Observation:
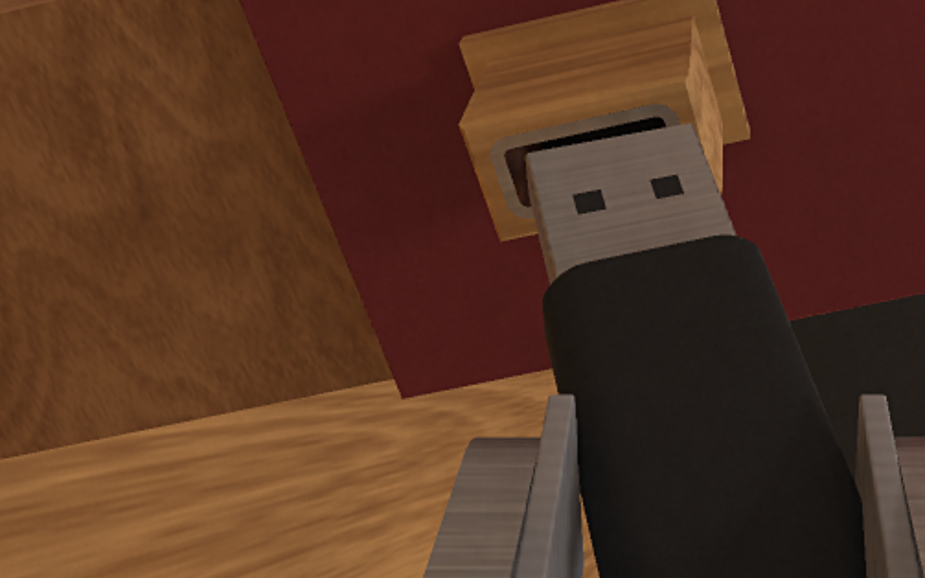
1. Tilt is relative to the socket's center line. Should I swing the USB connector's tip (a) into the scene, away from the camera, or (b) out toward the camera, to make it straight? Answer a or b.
a

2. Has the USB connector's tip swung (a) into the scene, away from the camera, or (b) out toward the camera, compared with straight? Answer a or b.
b

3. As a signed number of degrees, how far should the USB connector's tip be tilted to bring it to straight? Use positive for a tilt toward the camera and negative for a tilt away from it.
-15°

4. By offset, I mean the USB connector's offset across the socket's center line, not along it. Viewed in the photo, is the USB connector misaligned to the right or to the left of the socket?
Right

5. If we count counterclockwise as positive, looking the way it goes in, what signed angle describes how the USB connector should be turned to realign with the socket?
13°

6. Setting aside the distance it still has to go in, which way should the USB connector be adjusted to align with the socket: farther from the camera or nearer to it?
Farther

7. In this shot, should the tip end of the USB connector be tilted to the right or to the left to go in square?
It should be tilted to the right.

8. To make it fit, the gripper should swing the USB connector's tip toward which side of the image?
Right
